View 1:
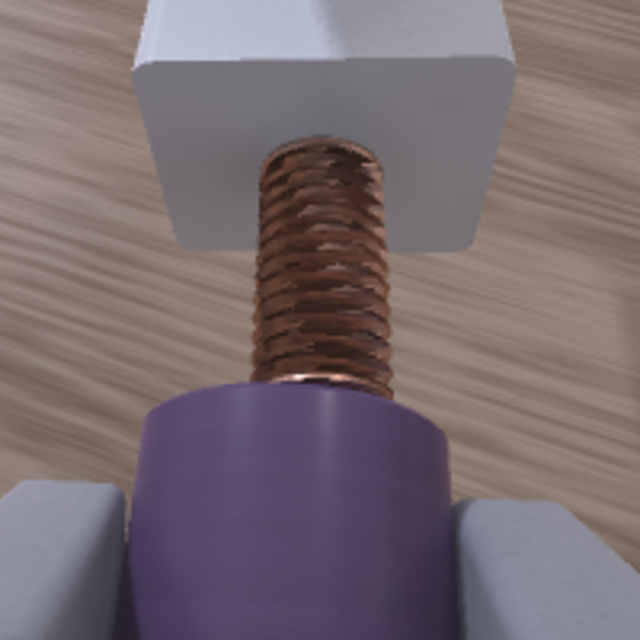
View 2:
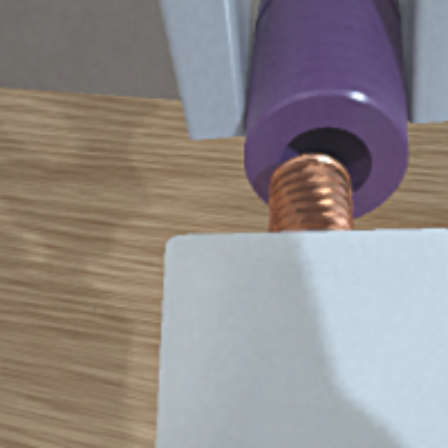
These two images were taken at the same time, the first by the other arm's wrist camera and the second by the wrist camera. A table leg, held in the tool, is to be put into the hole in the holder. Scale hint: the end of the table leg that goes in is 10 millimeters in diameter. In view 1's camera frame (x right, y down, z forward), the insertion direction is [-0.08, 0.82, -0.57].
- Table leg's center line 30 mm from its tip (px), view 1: (321, 69)
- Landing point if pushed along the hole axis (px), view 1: (320, 441)
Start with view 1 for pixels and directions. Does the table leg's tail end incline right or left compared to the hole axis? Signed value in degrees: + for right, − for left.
-1
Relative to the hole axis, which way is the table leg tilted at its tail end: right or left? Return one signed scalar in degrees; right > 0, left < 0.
-1
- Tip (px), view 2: (310, 185)
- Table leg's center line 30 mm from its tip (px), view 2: (311, 407)
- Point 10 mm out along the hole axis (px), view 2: (324, 231)
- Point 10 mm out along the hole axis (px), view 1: (299, 298)
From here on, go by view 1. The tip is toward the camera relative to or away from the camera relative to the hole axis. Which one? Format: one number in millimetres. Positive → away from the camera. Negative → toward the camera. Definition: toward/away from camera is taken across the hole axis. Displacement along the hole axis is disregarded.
+0.7
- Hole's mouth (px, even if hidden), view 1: (293, 436)
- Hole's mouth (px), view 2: (325, 166)
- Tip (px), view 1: (321, 408)
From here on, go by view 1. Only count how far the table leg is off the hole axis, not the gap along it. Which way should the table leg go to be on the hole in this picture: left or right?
left
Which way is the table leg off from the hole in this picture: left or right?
right
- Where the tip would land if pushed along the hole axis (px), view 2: (310, 171)
